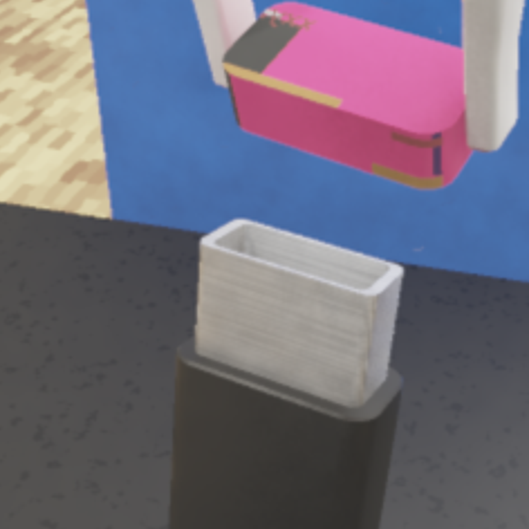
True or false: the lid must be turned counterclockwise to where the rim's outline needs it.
True

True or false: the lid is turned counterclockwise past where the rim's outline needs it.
False

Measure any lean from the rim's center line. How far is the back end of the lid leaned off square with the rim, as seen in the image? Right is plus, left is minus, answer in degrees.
-10°

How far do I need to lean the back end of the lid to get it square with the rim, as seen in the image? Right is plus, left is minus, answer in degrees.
10°

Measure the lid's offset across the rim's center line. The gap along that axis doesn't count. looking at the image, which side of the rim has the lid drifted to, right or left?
right

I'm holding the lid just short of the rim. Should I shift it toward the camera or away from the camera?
I should shift it away from the camera.

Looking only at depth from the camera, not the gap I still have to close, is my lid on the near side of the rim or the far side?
It's on the near side.

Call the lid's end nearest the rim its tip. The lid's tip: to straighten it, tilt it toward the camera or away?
Toward, by 26°.
